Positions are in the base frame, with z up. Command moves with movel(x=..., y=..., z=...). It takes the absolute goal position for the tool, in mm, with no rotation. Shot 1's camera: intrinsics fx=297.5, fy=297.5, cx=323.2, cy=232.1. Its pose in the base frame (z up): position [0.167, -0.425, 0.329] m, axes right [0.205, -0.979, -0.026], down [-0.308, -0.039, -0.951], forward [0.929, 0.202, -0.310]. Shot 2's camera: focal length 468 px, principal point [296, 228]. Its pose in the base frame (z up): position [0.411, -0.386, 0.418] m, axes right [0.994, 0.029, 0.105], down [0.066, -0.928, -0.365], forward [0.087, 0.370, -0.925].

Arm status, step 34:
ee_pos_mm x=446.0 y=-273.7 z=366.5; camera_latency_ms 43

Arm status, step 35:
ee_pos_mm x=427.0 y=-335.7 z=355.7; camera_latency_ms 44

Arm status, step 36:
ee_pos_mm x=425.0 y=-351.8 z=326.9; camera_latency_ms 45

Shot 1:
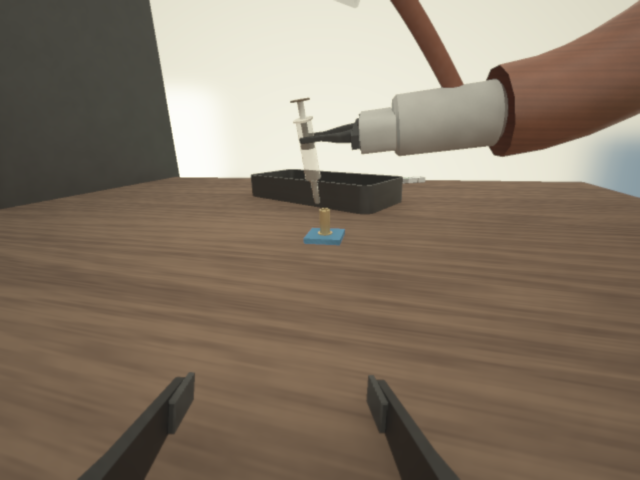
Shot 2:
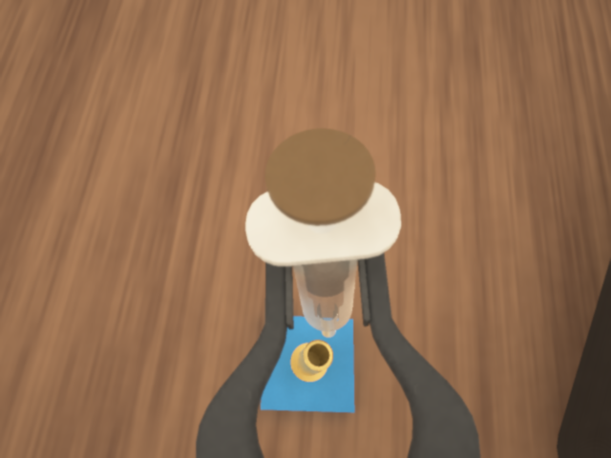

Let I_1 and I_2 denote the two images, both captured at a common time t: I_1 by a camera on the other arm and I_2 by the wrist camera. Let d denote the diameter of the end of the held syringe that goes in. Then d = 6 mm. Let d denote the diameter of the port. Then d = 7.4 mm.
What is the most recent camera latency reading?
45 ms

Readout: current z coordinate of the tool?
326.9 mm

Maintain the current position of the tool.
movel(x=425.0, y=-351.8, z=326.9)
